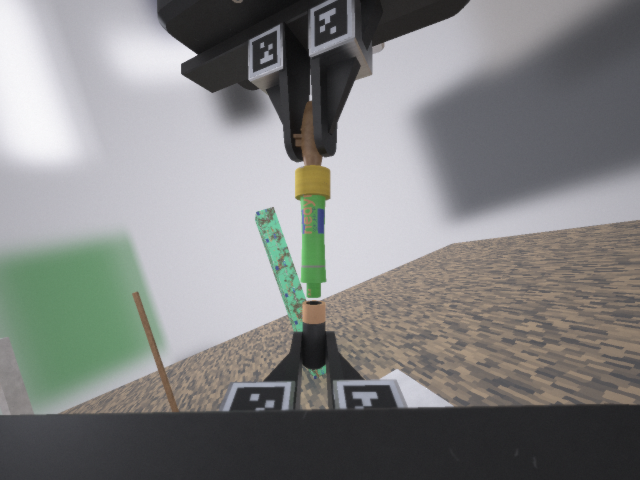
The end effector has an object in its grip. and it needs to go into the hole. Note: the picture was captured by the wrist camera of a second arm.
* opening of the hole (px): x=313, y=302
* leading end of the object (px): x=313, y=296
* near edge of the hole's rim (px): x=313, y=304
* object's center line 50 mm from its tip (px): x=312, y=169
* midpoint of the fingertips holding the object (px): x=311, y=158
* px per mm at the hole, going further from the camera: 0.6
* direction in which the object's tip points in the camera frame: [0.01, 1.00, -0.07]
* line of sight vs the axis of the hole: 76 degrees
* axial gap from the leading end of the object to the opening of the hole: 2.7 mm
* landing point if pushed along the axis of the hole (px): x=313, y=304
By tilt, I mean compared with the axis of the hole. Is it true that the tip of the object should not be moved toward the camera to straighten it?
Yes
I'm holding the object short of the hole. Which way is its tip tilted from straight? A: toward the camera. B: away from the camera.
A
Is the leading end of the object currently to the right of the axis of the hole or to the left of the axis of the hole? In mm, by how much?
left, 0.1 mm
